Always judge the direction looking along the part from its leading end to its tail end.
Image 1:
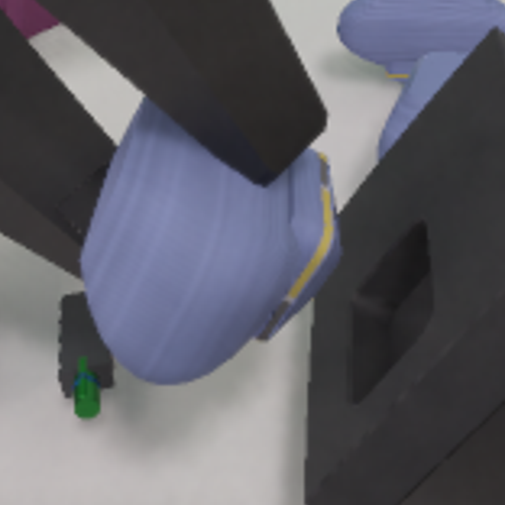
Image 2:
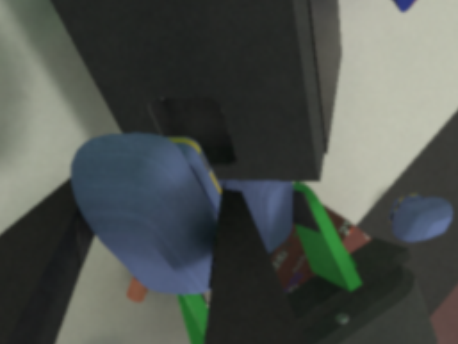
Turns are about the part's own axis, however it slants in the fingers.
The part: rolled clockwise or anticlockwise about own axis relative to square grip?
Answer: Clockwise
